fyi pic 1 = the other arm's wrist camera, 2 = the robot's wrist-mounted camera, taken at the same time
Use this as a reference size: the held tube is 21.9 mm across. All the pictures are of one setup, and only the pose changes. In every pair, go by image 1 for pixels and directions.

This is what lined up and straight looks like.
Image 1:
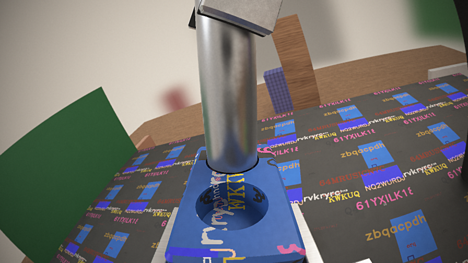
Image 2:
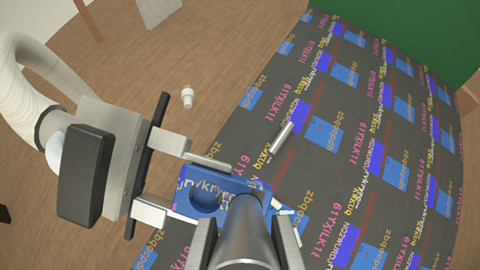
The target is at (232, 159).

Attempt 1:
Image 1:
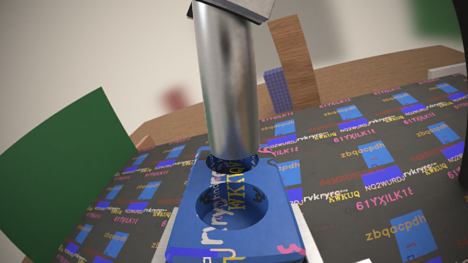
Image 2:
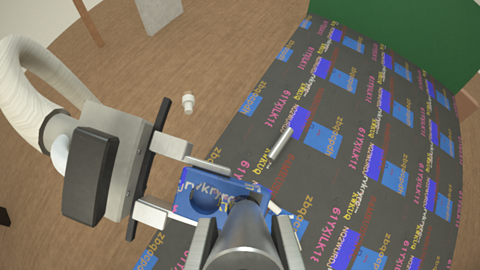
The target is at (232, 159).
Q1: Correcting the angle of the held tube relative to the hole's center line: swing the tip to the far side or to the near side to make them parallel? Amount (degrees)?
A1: near side, 1 degree

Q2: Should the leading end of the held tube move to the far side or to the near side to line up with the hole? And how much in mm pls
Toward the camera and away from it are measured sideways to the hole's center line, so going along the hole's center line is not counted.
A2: near side, 2.1 mm

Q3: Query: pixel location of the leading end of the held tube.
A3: (235, 147)

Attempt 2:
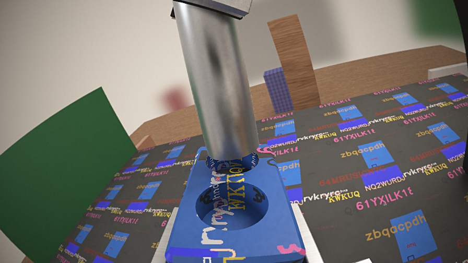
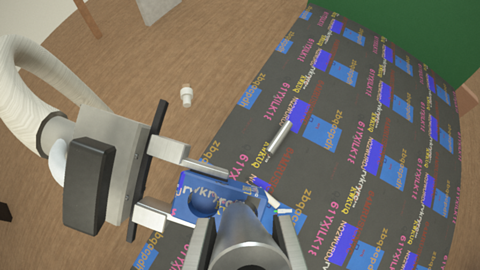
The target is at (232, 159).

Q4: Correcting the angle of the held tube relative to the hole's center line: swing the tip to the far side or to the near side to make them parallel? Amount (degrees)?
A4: far side, 2 degrees

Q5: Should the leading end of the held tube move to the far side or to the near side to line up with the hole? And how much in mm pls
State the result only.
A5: far side, 2.0 mm

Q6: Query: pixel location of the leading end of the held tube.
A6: (233, 147)

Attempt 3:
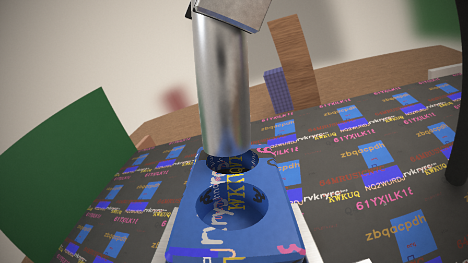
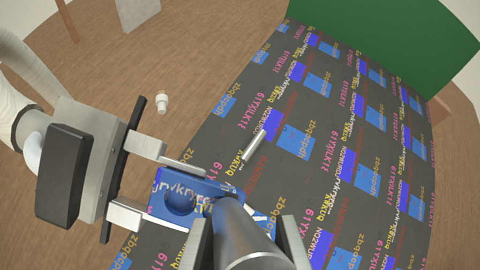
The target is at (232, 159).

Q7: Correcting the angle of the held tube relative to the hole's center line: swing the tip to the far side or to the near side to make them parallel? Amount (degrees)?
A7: far side, 2 degrees

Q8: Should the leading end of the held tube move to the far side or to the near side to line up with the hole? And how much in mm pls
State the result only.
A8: near side, 5.3 mm

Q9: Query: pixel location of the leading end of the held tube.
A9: (227, 146)

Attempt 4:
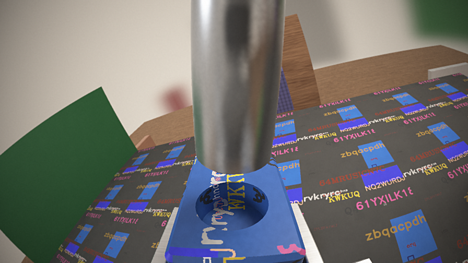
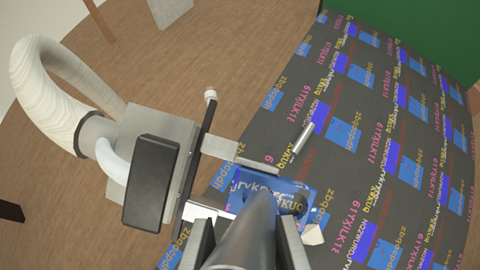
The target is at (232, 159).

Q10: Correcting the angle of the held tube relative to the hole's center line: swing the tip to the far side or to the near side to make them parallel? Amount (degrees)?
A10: near side, 5 degrees

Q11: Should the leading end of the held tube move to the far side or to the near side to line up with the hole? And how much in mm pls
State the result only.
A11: far side, 25.1 mm

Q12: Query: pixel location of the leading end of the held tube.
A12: (233, 150)
